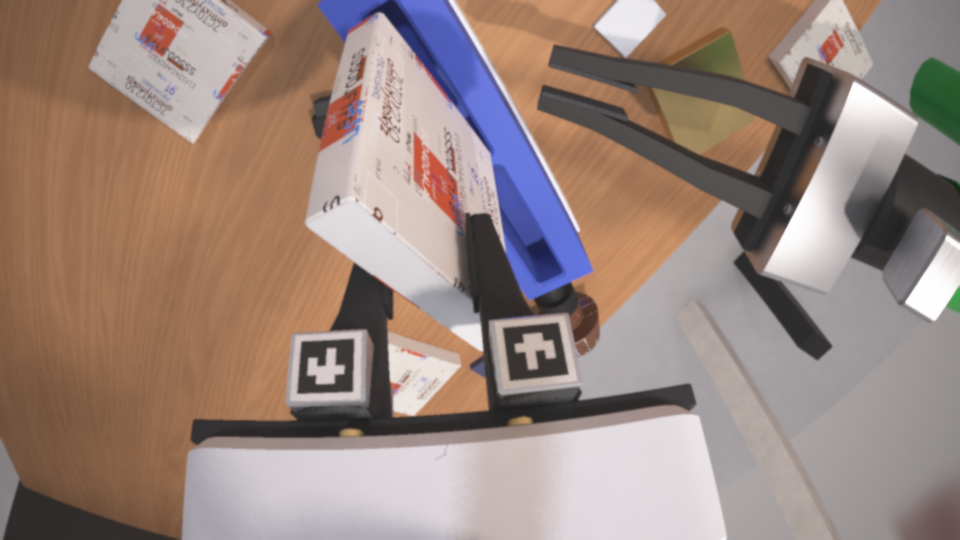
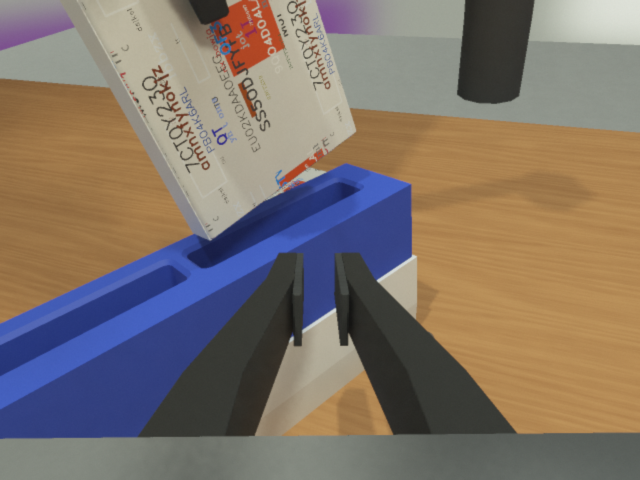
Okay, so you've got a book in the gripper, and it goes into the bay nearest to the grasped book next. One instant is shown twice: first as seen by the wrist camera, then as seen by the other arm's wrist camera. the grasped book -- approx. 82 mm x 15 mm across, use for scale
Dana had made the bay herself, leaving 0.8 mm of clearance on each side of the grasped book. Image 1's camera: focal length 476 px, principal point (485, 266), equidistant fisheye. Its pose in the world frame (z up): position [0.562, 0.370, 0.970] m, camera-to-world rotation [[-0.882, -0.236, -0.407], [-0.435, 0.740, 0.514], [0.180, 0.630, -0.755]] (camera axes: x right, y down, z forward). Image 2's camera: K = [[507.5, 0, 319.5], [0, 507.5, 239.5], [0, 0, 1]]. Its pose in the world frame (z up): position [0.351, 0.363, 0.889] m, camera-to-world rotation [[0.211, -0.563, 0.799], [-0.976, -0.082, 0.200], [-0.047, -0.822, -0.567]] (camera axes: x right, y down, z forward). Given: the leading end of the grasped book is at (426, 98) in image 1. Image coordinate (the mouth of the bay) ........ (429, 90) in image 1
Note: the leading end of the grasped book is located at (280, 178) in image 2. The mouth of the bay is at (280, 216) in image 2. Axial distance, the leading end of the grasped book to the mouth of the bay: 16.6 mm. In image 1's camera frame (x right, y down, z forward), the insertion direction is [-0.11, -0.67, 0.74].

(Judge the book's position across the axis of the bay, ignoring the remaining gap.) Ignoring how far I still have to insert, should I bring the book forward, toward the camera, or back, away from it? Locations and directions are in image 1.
I should bring it back.

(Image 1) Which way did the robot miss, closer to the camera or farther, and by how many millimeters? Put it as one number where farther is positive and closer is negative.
-2.7 mm

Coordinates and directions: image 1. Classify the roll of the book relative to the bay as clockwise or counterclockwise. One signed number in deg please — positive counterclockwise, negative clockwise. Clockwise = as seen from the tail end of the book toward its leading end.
1.3

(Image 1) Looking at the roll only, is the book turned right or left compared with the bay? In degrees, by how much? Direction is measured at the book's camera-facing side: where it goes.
1.3° left

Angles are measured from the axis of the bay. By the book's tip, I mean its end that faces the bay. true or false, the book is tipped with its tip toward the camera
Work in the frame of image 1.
true

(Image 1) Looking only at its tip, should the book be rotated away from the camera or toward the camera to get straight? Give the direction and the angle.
Away from the camera, 13.1°

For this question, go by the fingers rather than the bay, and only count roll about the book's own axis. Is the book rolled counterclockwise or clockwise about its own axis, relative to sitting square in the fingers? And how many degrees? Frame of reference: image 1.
28.5° counterclockwise

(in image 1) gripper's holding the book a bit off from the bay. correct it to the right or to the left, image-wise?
to the right

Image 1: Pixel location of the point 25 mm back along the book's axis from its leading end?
(427, 139)

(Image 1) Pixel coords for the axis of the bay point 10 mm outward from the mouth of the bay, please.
(429, 98)

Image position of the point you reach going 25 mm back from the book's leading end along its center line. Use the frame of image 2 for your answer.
(256, 122)

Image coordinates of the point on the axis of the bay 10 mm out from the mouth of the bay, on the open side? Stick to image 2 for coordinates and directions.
(276, 195)

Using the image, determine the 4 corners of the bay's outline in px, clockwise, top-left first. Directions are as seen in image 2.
(182, 252), (337, 177), (363, 186), (204, 267)

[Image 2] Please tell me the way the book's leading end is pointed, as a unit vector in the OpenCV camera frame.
[0.32, 0.78, 0.53]

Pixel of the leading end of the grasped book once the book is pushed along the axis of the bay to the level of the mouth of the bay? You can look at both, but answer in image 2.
(286, 214)

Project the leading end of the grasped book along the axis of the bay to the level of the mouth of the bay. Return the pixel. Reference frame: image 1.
(426, 84)

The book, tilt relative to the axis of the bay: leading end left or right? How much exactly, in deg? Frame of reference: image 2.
13.1° right

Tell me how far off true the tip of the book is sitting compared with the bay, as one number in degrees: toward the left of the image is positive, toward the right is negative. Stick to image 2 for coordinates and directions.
-13.1°
